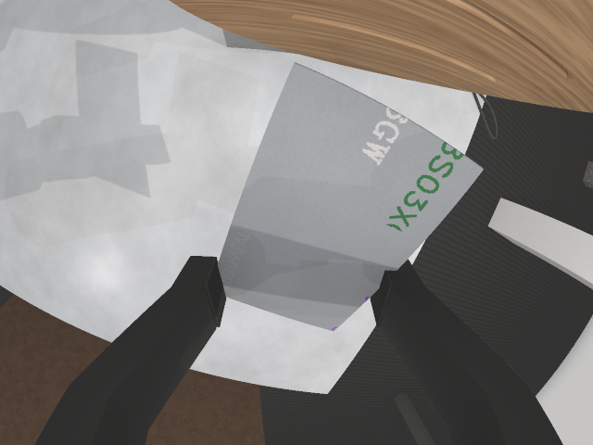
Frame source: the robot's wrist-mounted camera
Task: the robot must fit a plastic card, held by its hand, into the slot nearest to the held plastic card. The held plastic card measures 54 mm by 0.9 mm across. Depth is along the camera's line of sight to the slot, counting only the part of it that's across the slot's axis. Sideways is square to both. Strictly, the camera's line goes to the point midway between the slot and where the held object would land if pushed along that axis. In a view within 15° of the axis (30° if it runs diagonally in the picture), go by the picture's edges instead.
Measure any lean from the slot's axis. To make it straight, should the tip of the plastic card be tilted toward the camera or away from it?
The tip should be tilted 14° away from the camera.

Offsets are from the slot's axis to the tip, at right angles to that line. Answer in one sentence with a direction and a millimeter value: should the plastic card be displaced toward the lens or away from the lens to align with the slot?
It should be displaced 2.8 mm toward the lens.

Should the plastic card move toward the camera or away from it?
toward

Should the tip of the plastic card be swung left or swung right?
It should be swung left.

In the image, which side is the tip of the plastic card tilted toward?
Right

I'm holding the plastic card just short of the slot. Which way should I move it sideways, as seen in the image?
Right.

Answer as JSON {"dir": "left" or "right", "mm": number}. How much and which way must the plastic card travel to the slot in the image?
{"dir": "right", "mm": 1.4}

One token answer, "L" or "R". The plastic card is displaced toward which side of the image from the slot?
L
